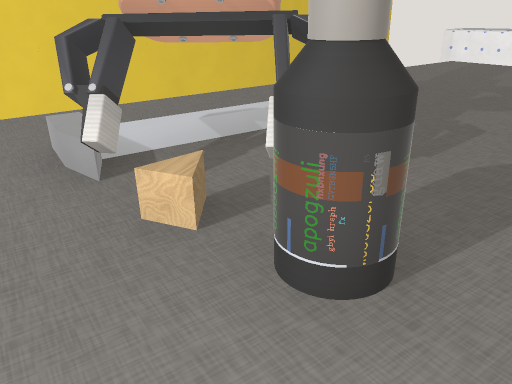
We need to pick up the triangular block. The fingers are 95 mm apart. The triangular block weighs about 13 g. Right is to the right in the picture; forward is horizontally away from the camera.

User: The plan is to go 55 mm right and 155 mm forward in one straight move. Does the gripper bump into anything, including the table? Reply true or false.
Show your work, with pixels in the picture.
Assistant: Path of the gripper's tip: (185, 150) to (271, 97)
Height above the table: 32 mm to 32 mm
After 118 mm, a finger hits the ball at (324, 106).
Answer: true
